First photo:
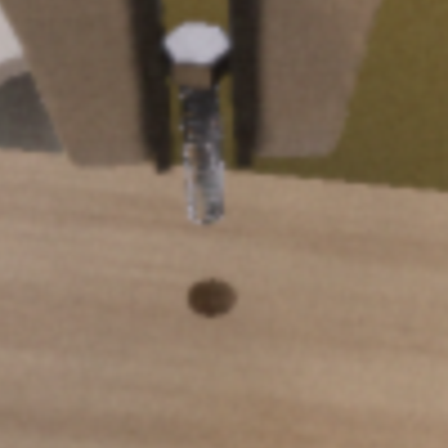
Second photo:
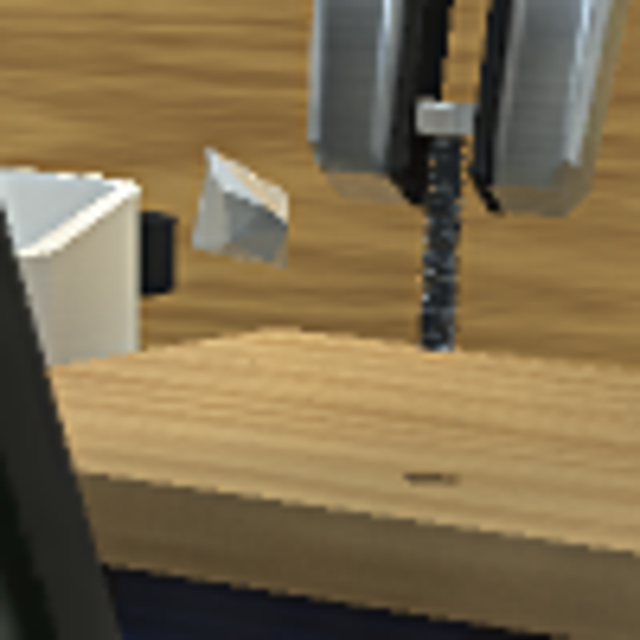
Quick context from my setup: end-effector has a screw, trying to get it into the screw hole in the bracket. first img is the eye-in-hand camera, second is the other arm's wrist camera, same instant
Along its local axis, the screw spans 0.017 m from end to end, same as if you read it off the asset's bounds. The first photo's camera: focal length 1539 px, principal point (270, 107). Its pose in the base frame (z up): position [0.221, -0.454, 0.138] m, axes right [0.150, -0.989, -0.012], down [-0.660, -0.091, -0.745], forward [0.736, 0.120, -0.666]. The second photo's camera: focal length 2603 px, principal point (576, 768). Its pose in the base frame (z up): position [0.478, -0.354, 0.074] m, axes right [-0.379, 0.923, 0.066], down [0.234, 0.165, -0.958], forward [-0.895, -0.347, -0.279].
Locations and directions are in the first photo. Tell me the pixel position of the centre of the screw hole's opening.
(211, 297)

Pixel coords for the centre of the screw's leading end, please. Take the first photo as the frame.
(206, 213)

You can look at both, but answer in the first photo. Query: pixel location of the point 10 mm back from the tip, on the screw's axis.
(201, 120)

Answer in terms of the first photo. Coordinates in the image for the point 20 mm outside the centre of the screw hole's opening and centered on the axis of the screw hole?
(201, 120)

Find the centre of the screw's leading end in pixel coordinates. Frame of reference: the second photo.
(436, 349)

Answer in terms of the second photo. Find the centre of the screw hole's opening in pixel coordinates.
(431, 479)

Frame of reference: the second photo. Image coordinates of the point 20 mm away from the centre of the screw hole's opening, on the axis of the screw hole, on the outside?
(445, 204)

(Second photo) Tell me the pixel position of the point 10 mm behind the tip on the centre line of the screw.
(443, 209)

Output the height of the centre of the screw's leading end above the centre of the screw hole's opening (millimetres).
9.6

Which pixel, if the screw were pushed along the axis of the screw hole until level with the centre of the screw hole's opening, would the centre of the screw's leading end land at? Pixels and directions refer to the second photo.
(430, 480)

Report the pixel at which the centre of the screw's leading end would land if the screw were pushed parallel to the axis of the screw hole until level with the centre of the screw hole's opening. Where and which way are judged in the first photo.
(211, 293)
